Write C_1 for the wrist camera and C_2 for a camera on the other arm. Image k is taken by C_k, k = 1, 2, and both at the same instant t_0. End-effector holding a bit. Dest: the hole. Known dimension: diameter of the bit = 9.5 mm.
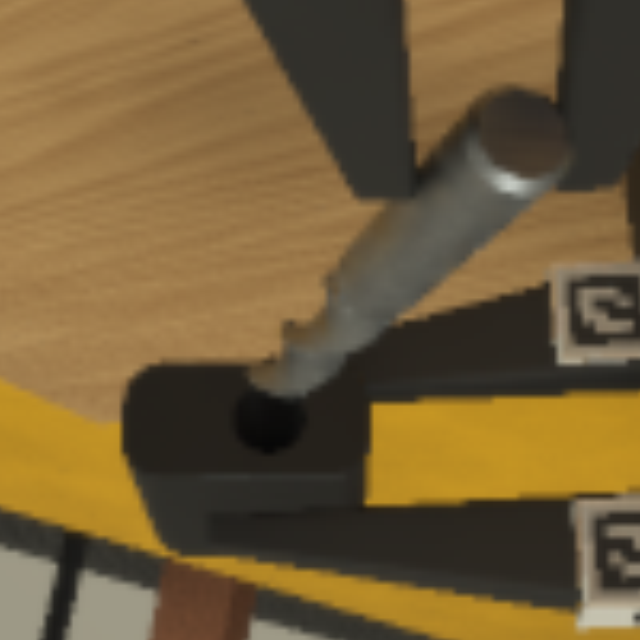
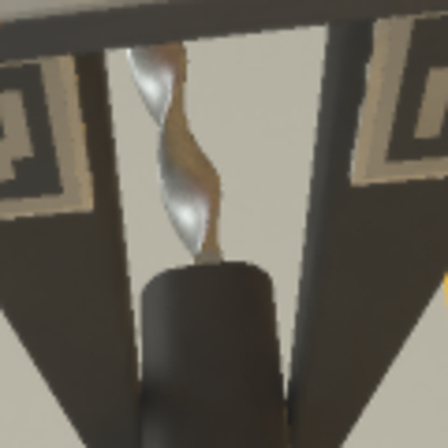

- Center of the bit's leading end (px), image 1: [276, 380]
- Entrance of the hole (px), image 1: [269, 418]
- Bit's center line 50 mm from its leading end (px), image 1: [368, 289]
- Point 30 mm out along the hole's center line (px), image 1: [260, 338]
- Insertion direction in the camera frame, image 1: [0.03, 0.39, 0.92]
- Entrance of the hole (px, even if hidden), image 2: [207, 335]
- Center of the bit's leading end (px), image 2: [209, 263]
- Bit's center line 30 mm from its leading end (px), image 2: [167, 97]
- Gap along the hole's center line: 12.5 mm
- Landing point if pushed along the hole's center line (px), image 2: [214, 328]
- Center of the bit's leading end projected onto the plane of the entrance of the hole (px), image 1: [279, 411]

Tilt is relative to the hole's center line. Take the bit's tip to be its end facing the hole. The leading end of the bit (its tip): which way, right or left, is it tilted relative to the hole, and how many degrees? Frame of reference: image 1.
Left, 13°

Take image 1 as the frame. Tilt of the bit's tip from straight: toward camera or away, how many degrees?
Away, 11°

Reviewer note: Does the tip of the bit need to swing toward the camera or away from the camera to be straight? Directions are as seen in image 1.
The tip needs to swing 11° toward the camera.

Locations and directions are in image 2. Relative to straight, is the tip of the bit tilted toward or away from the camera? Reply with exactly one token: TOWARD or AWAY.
AWAY

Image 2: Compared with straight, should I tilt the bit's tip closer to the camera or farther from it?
Closer to the camera.
